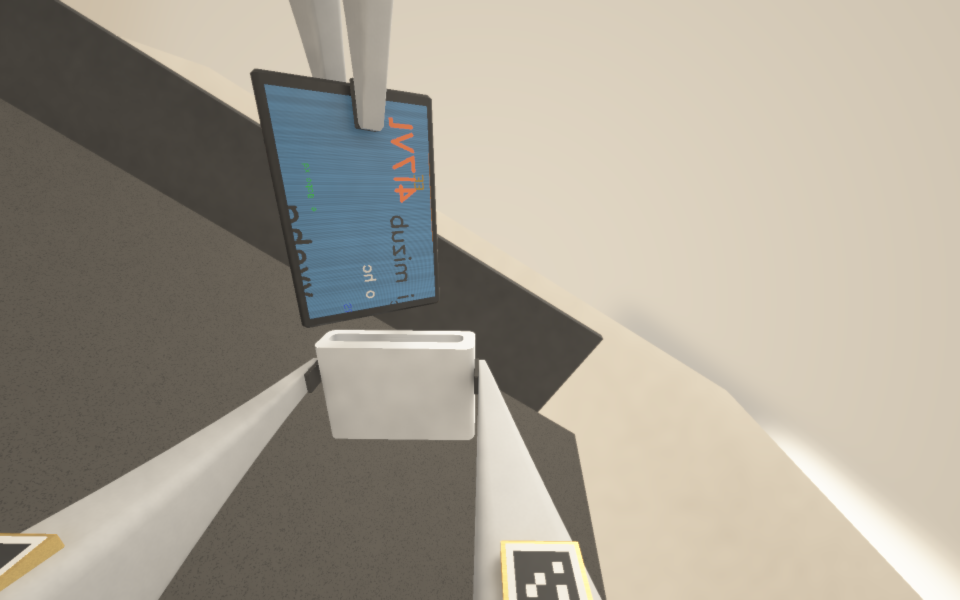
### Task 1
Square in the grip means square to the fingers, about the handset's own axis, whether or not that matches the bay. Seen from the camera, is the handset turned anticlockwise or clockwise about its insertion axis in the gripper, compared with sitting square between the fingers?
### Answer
Clockwise

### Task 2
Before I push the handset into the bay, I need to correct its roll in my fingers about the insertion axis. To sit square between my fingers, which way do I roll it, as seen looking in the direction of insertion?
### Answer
Counterclockwise

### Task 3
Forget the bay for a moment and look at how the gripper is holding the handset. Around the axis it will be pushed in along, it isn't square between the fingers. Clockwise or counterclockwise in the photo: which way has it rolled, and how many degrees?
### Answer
clockwise, 26 degrees

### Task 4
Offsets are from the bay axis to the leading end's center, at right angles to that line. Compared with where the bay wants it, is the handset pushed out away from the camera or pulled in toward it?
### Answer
Pushed out

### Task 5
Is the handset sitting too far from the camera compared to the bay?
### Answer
Yes

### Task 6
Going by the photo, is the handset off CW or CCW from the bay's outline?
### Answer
It's off 32° CCW.

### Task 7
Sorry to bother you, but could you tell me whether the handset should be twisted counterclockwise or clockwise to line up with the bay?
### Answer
Clockwise

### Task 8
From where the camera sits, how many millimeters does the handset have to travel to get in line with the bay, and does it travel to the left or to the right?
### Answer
8.4 mm, to the right

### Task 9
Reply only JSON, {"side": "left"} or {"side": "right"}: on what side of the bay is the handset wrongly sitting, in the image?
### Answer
{"side": "left"}
